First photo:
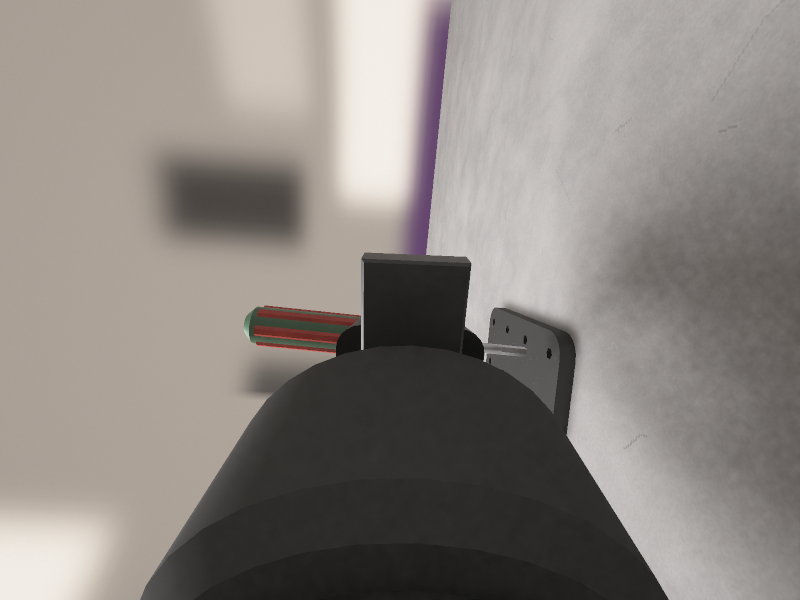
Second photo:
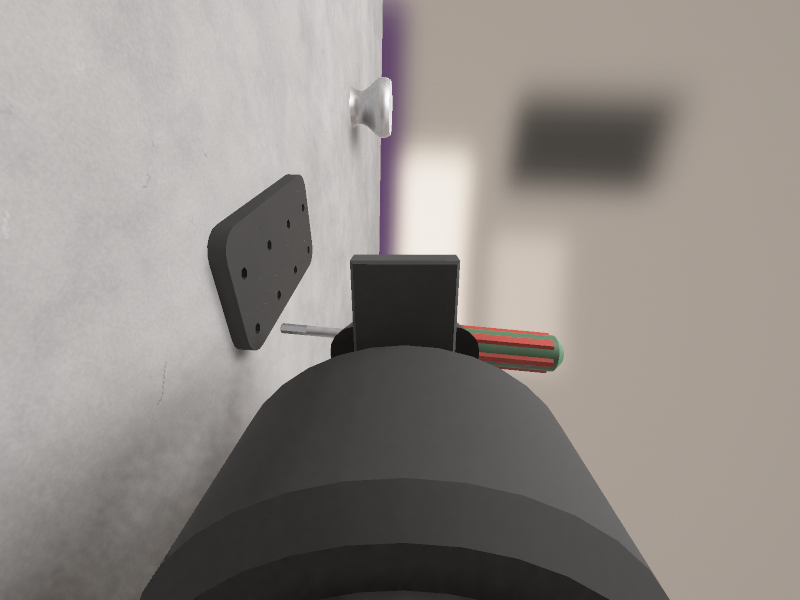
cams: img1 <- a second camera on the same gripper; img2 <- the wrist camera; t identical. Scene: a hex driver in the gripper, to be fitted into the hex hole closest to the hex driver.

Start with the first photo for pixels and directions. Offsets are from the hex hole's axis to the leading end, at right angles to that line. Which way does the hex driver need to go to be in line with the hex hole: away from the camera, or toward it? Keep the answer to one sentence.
It needs to go toward the camera.
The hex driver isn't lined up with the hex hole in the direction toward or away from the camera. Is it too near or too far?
Too far
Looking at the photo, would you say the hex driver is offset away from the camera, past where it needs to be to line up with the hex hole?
Yes
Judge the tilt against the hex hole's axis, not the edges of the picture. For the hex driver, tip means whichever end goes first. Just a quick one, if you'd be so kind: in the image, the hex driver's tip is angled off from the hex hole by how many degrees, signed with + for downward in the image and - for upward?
+2.3°
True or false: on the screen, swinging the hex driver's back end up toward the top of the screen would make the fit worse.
True
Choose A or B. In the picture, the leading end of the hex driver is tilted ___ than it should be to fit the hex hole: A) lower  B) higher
A
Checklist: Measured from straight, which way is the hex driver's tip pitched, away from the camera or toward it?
The tip is pitched 1.7° away from the camera.
